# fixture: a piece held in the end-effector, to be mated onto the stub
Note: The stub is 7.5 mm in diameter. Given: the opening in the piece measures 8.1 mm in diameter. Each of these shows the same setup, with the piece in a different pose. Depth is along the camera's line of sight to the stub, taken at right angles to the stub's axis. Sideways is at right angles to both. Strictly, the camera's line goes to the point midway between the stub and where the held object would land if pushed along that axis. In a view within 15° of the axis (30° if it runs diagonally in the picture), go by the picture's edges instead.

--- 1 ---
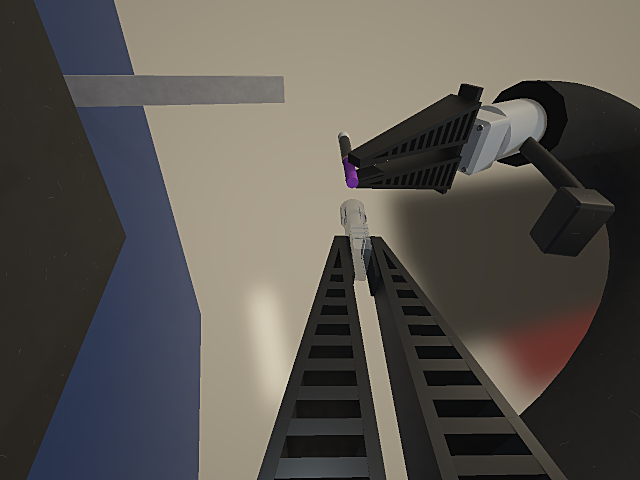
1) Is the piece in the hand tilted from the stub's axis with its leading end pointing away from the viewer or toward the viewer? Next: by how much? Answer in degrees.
0°
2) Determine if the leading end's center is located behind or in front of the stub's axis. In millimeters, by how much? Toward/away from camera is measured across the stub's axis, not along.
In front, 0.8 mm
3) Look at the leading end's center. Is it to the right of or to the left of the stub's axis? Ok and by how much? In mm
Left, 2.8 mm
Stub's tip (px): (352, 182)
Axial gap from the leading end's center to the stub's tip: 29.9 mm

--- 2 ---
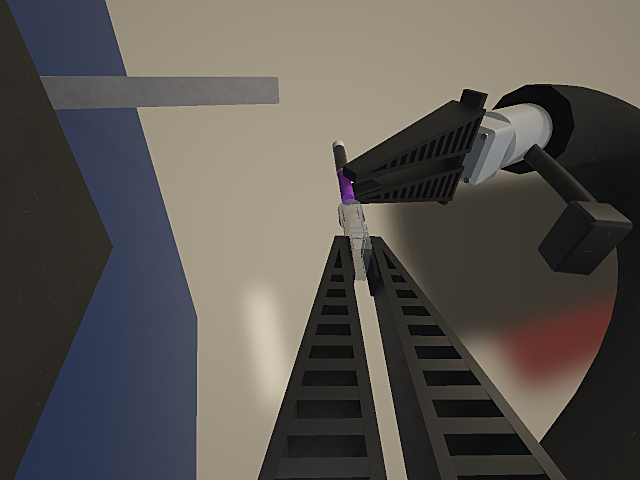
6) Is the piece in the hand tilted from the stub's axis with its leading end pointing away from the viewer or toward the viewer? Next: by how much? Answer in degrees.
0°
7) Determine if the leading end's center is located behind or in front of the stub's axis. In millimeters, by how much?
0.0 mm
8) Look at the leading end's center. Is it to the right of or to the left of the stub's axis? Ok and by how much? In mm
0.0 mm
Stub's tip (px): (348, 199)
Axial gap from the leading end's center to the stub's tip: 9.8 mm

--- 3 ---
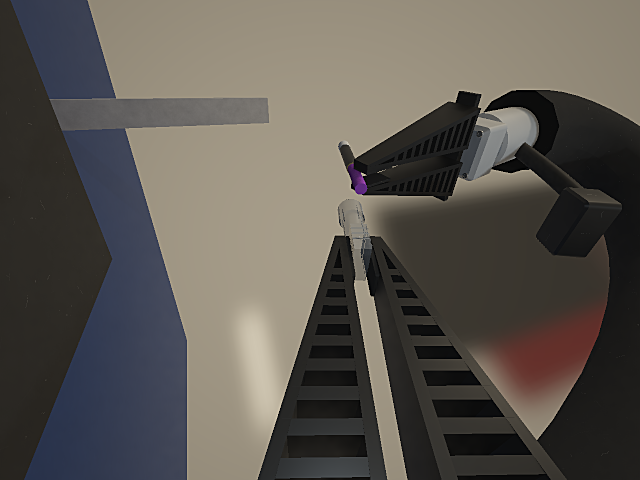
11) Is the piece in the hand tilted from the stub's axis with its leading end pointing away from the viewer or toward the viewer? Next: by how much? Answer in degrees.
Toward, 2°
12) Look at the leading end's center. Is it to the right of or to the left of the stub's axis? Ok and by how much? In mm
Left, 9.7 mm
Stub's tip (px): (361, 189)
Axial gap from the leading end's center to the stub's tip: 21.9 mm
